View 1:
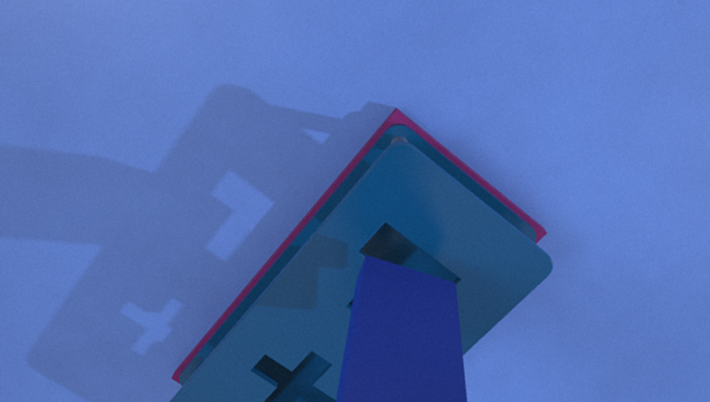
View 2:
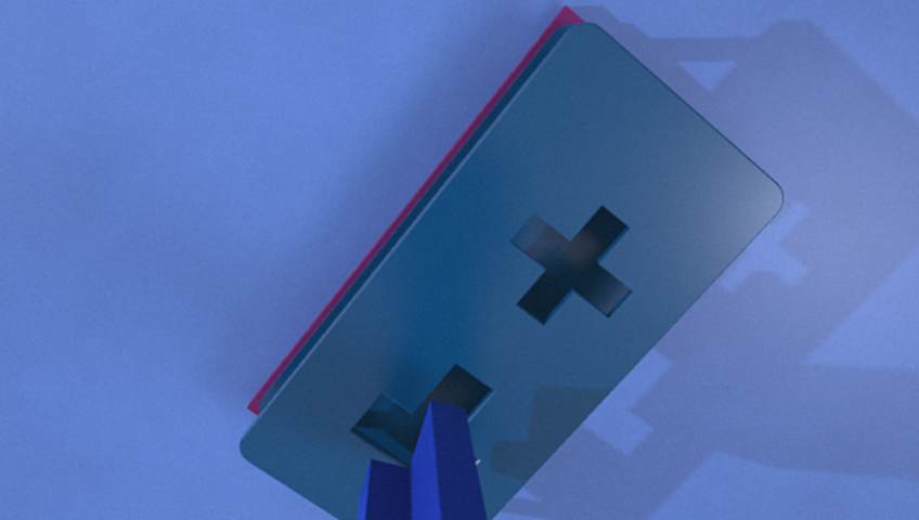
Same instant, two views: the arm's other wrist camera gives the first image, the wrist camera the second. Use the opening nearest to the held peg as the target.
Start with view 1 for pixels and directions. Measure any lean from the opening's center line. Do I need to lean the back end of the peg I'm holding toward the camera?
Yes.
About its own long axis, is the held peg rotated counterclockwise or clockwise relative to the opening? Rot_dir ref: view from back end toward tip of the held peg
counterclockwise
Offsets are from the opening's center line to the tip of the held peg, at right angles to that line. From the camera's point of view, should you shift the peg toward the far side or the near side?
The far side
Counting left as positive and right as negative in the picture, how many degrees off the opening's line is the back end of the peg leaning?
4°
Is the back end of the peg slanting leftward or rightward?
It slants leftward.
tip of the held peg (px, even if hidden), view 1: (396, 302)
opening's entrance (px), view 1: (391, 285)
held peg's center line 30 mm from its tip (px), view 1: (390, 386)
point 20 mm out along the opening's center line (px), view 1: (392, 325)
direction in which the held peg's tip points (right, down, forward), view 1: [0.09, -0.45, 0.89]
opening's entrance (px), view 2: (436, 421)
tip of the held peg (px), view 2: (431, 454)
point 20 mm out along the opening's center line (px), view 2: (435, 471)
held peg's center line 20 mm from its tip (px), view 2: (435, 504)
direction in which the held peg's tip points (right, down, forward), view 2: [-0.09, -0.20, 0.98]
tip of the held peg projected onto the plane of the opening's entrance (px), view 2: (432, 426)
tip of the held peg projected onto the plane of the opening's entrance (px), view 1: (395, 281)
